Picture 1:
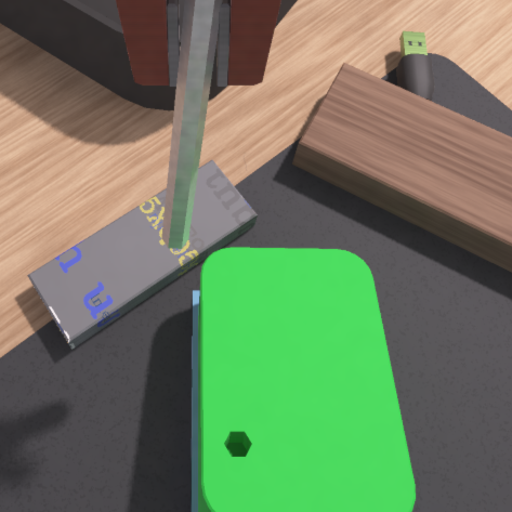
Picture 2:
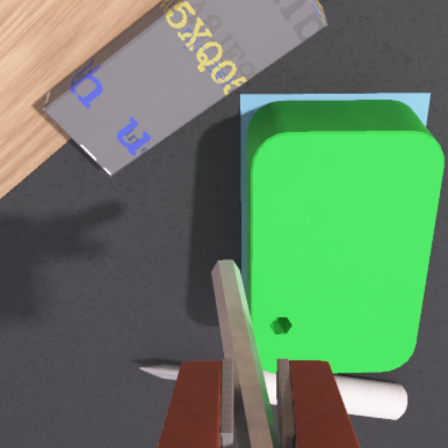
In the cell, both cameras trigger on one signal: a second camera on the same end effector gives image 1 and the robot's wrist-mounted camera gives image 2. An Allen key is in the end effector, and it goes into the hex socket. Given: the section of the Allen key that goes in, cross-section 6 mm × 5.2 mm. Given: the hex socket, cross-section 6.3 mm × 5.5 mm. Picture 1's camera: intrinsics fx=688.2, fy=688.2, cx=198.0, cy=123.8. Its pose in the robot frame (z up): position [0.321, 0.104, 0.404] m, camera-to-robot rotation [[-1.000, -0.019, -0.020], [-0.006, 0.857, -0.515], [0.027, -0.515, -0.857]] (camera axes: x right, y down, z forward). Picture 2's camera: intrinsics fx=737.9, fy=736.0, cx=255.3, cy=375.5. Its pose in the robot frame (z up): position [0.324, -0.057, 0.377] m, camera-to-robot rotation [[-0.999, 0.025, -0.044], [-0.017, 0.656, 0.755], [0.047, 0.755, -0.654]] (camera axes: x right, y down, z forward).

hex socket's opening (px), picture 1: [238, 443]
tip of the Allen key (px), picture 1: [174, 239]
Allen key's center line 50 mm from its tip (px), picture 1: [195, 67]
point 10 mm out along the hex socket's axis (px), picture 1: [241, 426]
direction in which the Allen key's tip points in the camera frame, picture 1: [-0.10, 0.72, 0.69]
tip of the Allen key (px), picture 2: [225, 270]
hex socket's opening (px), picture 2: [280, 325]
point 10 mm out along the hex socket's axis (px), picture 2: [283, 346]
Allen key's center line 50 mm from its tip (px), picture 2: [252, 410]
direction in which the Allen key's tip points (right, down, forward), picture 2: [-0.12, -0.55, 0.82]
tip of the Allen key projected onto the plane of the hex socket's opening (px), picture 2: [223, 212]
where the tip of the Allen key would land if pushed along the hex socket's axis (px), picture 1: [174, 308]

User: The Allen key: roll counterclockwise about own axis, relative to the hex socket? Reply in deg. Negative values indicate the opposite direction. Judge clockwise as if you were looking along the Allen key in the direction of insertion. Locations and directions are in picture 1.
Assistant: 0

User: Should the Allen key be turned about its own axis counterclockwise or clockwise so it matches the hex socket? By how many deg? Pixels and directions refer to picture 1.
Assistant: 0°

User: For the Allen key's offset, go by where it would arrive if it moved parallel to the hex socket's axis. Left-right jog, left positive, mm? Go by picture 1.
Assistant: -17.6 mm

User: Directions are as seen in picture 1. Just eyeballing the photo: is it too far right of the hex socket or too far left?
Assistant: It's too far left.

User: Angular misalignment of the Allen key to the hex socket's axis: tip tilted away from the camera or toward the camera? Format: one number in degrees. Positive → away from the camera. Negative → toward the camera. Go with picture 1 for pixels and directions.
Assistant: -2

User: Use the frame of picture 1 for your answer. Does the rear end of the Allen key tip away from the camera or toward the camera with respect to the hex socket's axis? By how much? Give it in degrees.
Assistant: away, 2°

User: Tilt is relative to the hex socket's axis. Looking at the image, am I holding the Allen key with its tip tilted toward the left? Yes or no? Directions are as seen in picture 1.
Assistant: Yes

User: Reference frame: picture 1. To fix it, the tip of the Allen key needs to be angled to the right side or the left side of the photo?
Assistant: It needs to be angled to the right side.

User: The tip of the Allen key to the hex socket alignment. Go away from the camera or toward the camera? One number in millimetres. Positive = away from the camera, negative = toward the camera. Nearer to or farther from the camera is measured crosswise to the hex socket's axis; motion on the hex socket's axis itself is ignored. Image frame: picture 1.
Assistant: -31.9

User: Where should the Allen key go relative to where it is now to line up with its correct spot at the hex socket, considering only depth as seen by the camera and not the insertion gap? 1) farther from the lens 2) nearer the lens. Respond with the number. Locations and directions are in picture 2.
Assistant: 1

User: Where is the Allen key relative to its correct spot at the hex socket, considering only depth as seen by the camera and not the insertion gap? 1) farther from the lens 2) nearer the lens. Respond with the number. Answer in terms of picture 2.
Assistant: 2
